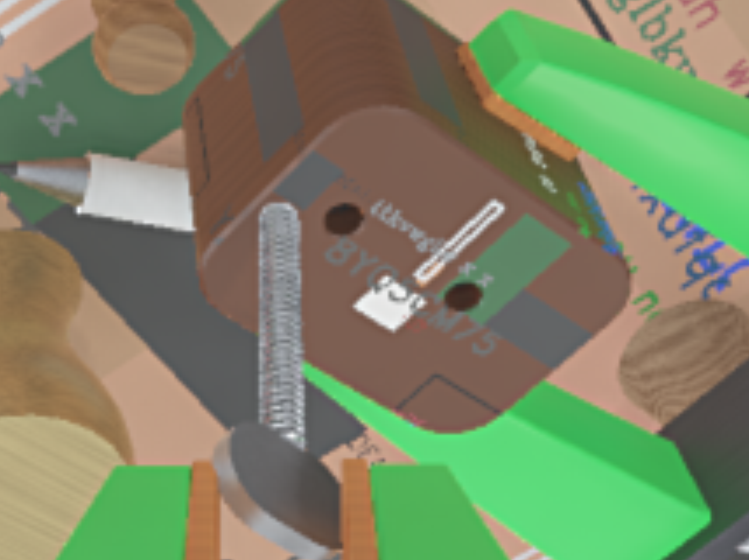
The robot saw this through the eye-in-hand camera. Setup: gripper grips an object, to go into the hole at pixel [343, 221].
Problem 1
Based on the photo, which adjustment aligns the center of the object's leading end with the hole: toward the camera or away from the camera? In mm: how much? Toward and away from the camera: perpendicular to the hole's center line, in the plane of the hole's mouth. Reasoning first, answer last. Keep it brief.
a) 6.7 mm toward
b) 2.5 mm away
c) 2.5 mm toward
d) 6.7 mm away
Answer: Tip at (279, 216), hole at (343, 221)
Gap along the axis ≈ 5.5 mm
Pushed straight in, it lands at (273, 184)
Its miss has a component of 50.7 px toward the camera
Scale that way ≈ 7.54 px/mm
Offset = 50.7 / 7.54 = 6.7 mm
Answer: d

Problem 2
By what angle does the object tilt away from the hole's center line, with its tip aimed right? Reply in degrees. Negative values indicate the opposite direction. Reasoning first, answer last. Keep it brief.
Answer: Tip at (279, 216)
30 mm back along its center line: (282, 436)
If it were straight, that would be at (319, 434)
The difference has a component of 37.0 px left
At about 11.81 px/mm, that's 37.0 / 11.81 = 3.1 mm
Its rear end leans asin(3.1 / 30) = 6° that way, so its tip points right
Answer: 6

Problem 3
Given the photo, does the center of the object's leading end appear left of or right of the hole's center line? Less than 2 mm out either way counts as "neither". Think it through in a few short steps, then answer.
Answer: Tip at (279, 216), hole at (343, 221)
Gap along the axis ≈ 5.5 mm
Pushed straight in, it lands at (273, 184)
Its miss has a component of 61.3 px left
Scale that way ≈ 9.52 px/mm
Offset = 61.3 / 9.52 = 6.4 mm
Answer: left

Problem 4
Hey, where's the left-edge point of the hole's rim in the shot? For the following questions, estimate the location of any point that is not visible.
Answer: (324, 225)

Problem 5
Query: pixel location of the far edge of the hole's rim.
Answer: (347, 236)

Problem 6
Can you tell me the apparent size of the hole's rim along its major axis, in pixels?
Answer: 40

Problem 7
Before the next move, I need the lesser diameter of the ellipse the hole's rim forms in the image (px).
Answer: 31

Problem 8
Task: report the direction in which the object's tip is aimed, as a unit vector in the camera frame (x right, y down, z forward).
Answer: [0.02, -0.52, 0.85]

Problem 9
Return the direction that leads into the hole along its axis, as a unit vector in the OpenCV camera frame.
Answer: [-0.09, -0.52, 0.85]

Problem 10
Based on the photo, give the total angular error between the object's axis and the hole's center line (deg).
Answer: 6
